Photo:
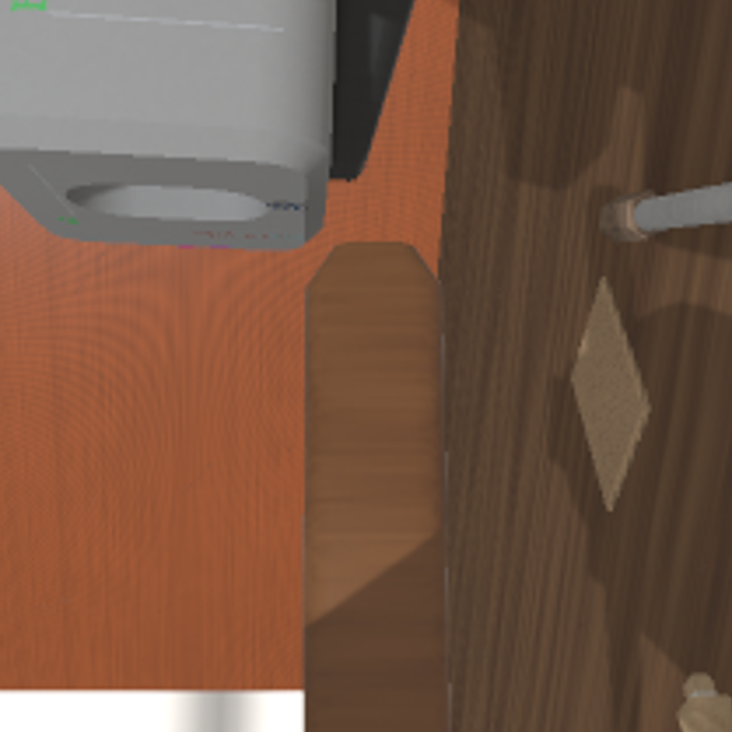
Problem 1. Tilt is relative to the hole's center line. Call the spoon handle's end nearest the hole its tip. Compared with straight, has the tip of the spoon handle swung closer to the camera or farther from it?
farther

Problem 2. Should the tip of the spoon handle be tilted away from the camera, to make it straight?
No

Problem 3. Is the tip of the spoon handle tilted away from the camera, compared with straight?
Yes

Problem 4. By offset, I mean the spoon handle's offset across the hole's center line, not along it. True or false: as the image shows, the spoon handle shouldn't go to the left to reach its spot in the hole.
False

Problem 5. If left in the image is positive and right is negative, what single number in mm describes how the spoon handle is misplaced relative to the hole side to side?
-20 mm
